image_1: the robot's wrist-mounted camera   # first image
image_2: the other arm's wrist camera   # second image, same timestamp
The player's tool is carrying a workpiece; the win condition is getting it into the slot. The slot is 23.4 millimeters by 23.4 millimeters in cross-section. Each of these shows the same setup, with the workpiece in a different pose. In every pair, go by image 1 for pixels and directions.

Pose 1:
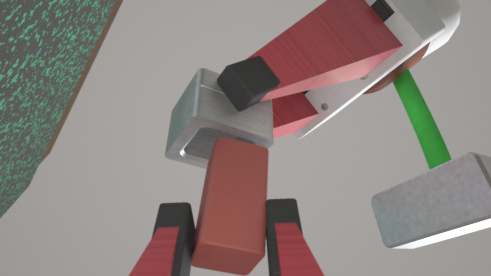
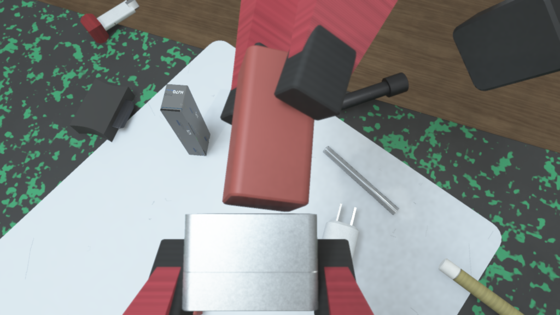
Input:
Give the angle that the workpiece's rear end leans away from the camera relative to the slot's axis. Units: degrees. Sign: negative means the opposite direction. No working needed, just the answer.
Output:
-8
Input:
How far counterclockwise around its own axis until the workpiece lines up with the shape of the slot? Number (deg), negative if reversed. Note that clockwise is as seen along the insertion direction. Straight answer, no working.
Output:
-14
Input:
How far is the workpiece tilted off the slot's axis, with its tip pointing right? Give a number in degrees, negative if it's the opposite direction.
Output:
4
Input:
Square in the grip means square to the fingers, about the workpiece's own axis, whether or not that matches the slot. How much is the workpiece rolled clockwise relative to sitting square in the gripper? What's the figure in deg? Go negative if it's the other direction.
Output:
18
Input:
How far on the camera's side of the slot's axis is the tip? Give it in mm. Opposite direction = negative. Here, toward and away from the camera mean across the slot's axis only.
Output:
-1
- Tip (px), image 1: (237, 157)
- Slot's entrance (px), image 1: (217, 149)

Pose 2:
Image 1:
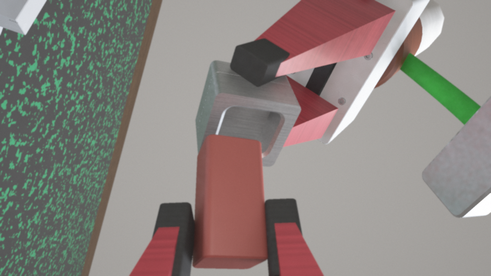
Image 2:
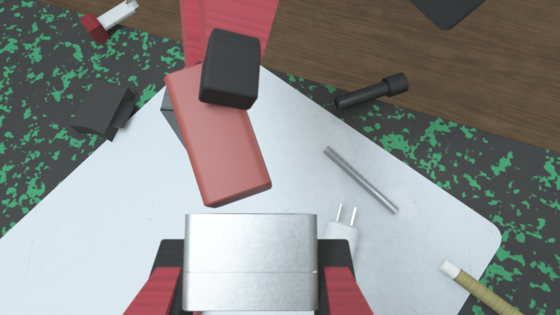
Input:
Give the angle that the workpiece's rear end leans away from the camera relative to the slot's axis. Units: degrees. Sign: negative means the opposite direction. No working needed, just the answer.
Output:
17
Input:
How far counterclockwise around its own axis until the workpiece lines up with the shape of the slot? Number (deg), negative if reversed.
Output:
-1
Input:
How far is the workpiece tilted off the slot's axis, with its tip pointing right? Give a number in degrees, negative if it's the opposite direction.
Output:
9
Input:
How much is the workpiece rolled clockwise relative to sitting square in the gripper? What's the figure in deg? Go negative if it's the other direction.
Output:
20
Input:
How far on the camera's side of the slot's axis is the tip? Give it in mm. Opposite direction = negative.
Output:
-1
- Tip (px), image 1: (228, 149)
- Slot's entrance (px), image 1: (248, 133)

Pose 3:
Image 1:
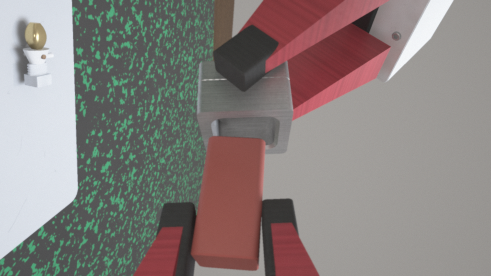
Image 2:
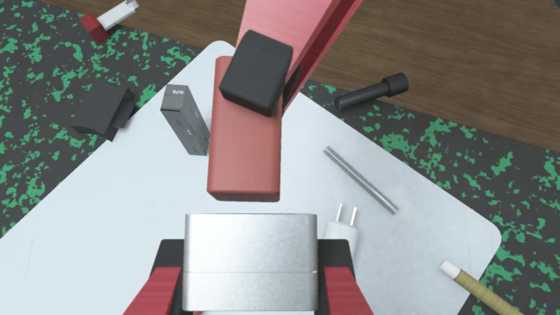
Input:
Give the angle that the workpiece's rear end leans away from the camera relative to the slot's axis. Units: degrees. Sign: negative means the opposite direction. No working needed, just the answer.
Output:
-1
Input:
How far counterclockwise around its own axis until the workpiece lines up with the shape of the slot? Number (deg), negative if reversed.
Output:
0
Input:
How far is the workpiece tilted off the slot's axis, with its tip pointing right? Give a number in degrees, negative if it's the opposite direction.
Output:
6
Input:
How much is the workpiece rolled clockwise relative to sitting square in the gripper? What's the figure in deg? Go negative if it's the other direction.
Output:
0
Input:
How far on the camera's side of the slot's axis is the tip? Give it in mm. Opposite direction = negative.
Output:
-3
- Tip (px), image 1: (237, 150)
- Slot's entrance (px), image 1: (246, 135)

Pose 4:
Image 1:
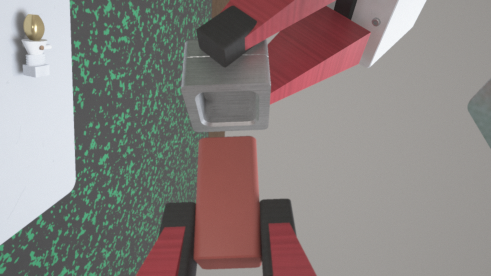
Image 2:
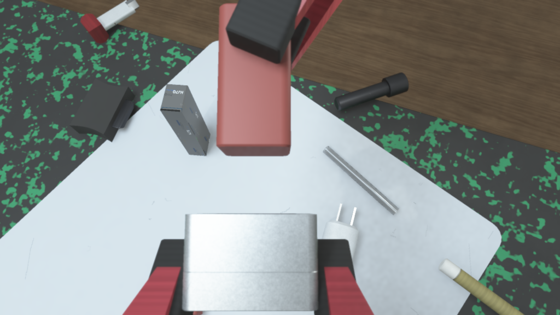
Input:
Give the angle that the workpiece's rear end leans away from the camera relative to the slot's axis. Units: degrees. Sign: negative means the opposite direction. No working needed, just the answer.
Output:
0
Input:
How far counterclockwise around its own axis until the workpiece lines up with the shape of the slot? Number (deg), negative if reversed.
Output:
0
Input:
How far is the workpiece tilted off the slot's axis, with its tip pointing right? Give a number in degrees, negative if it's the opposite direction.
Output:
0
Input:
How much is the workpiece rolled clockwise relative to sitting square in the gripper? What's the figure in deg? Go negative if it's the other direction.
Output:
0
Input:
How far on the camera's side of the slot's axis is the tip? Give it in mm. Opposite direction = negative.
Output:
0
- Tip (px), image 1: (228, 149)
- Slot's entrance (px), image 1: (228, 110)

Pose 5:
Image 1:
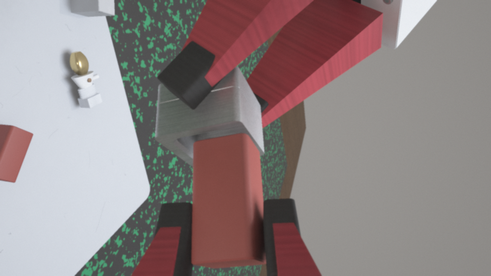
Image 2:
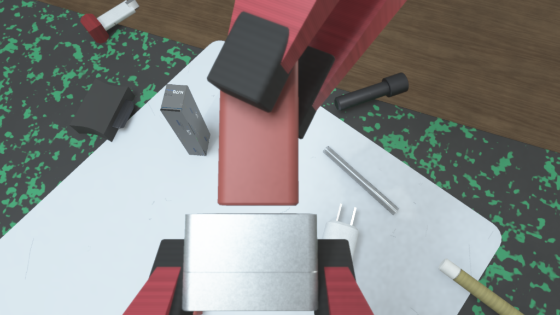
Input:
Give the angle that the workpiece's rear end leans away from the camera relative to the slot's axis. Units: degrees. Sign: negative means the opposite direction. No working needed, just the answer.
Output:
0
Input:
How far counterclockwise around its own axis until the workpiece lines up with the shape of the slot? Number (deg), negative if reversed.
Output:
2
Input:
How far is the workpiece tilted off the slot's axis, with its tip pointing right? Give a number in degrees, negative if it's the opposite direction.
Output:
0
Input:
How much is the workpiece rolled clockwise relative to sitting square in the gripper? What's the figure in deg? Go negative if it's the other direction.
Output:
-15
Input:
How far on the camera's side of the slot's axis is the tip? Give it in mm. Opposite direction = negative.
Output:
4
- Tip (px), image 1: (227, 147)
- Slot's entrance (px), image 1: (213, 146)
